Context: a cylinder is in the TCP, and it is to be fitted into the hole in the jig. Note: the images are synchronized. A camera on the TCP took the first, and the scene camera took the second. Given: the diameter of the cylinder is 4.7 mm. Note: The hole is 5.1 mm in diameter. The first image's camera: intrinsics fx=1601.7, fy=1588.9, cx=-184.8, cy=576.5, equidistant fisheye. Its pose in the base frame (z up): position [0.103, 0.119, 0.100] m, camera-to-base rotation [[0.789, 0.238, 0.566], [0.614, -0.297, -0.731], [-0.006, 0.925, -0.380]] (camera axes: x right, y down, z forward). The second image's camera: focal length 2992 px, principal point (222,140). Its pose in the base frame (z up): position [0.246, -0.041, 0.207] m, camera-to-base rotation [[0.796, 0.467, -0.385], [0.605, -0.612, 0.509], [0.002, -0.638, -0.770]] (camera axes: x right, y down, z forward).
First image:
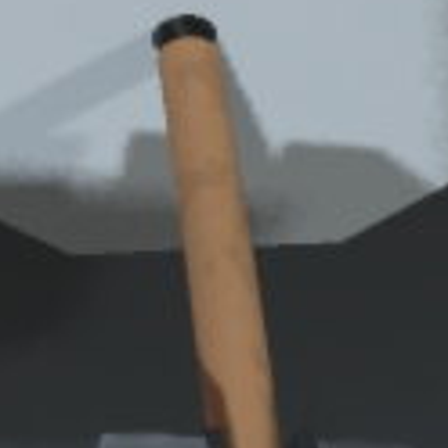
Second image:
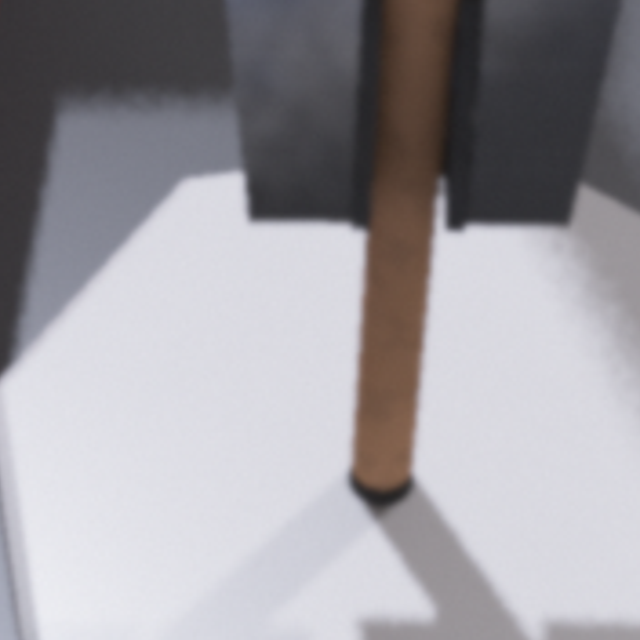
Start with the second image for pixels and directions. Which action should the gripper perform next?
It's lined up and straight, so slide it straight in.
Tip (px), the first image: (188,57)
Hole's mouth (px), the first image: (184,36)
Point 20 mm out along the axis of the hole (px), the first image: (217,249)
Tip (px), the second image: (382,461)
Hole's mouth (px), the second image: (380,478)
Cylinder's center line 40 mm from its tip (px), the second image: (409,115)
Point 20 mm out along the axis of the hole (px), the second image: (393,320)
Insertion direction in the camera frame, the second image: [0.00, 0.64, 0.77]
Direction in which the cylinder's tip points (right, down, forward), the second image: [0.00, 0.64, 0.77]
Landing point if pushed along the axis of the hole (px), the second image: (380,478)
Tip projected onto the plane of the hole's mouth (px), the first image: (184,36)
